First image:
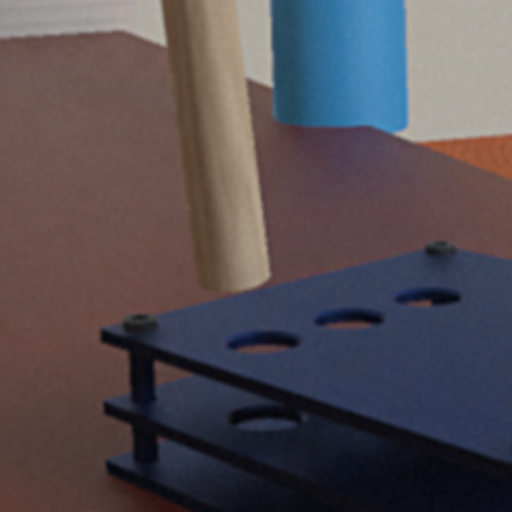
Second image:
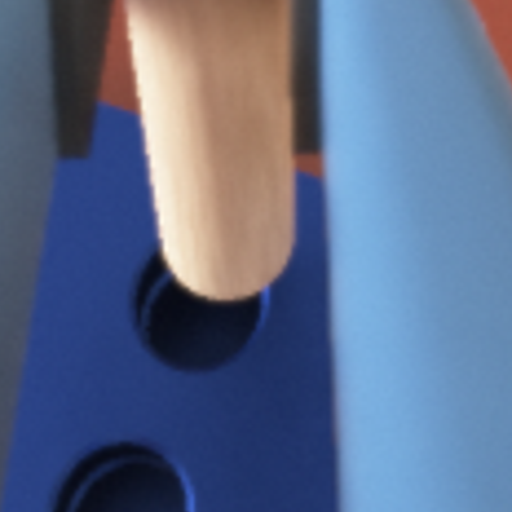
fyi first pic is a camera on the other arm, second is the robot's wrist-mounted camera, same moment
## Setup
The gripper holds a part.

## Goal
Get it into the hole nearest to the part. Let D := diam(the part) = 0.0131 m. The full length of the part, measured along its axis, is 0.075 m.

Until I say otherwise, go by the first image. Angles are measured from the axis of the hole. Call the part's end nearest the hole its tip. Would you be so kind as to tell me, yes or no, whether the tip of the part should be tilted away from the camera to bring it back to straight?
No
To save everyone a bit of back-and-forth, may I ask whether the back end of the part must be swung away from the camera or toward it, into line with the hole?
Away
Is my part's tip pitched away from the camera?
Yes.
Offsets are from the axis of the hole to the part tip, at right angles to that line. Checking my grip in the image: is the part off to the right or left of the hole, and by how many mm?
Left, 5 mm
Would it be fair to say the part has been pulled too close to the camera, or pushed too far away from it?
pulled
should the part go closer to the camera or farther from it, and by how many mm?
farther from the camera, 1 mm
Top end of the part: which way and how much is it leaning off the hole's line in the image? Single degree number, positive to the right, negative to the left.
-5°
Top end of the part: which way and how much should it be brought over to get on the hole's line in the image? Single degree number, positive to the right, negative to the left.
5°
